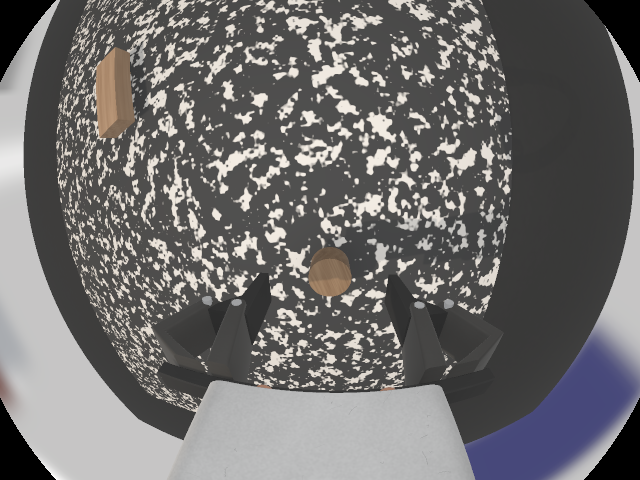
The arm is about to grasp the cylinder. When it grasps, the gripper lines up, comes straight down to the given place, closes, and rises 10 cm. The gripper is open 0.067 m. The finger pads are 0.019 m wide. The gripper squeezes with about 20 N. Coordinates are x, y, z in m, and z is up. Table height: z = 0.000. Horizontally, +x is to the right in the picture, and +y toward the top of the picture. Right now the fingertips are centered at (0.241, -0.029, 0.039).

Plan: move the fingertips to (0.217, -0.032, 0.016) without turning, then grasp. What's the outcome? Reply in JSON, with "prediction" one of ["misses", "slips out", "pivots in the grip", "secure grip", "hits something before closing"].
{"prediction": "hits something before closing"}

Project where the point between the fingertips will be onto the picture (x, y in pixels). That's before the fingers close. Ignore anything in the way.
(292, 275)

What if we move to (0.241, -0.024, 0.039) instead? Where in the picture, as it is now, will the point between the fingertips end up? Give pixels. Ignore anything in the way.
(328, 282)

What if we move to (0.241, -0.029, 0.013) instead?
(328, 269)

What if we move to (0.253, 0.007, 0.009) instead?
(348, 216)
